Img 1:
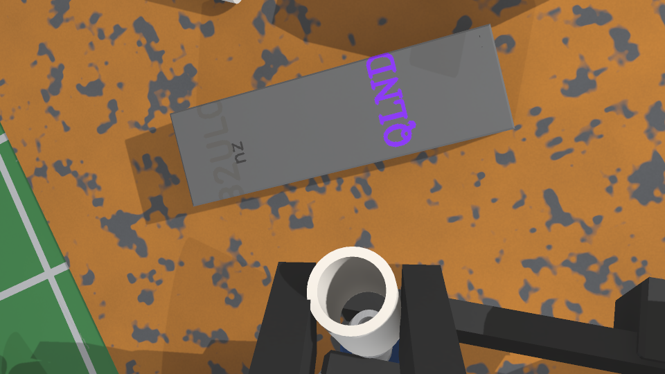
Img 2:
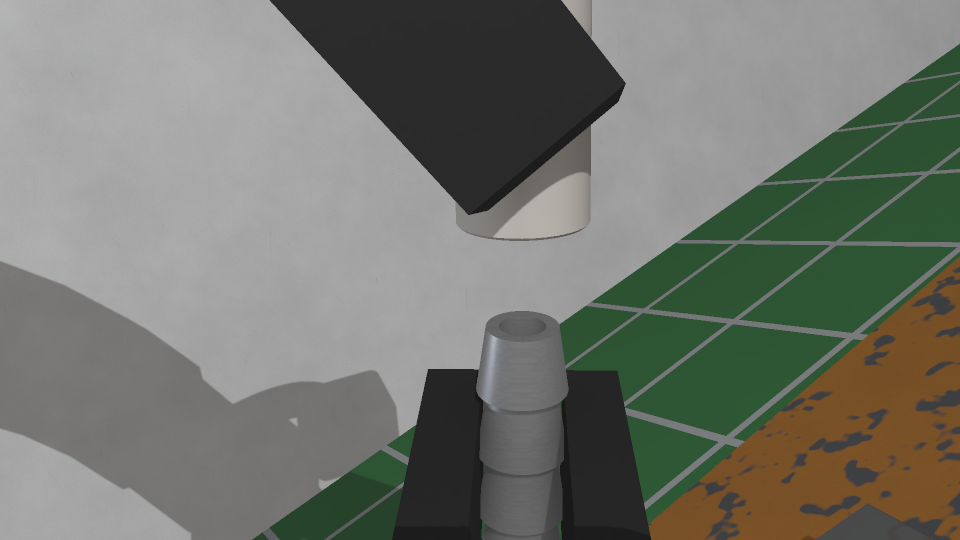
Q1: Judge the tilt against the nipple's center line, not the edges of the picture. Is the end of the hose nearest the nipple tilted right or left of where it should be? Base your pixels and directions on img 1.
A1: right
